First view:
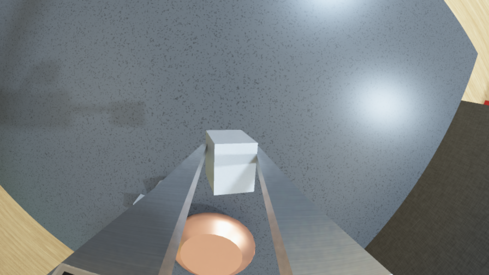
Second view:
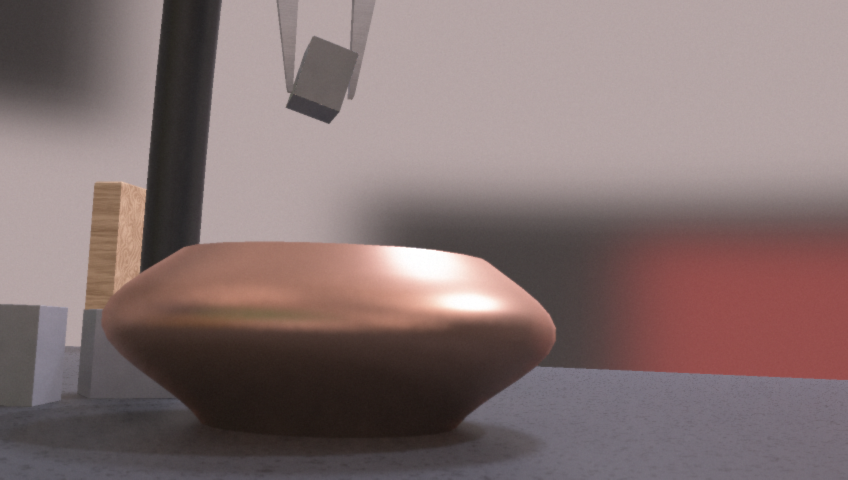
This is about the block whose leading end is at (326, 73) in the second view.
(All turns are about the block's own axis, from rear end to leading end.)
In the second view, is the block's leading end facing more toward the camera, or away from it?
Toward

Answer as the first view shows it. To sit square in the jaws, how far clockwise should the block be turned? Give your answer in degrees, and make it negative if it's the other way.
+15.2

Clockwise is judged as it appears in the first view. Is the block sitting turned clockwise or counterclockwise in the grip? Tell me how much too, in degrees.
Counterclockwise, 15.2 degrees

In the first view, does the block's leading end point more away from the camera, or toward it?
Away

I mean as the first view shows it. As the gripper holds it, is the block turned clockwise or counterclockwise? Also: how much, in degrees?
Counterclockwise, 15.2 degrees

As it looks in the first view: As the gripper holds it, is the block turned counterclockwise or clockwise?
Counterclockwise
